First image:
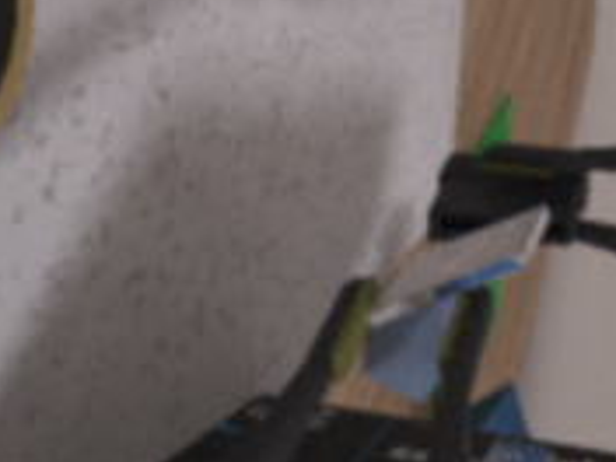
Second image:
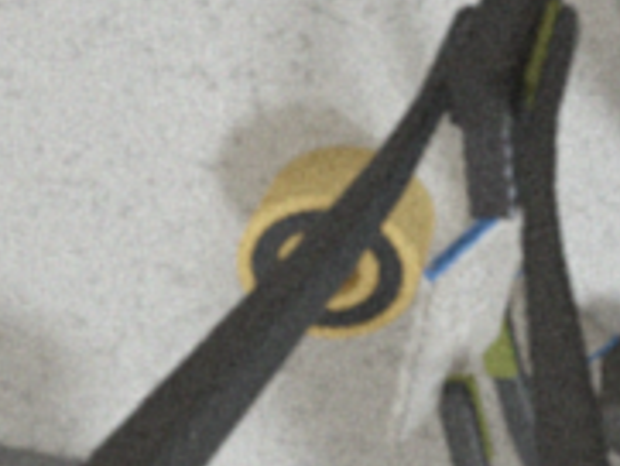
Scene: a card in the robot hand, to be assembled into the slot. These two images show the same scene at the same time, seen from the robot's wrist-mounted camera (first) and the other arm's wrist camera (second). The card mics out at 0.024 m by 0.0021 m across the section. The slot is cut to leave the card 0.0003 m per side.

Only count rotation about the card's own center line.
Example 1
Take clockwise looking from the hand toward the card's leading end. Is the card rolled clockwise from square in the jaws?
no
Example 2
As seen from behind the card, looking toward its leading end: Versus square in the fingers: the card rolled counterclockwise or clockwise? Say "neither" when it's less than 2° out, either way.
counterclockwise
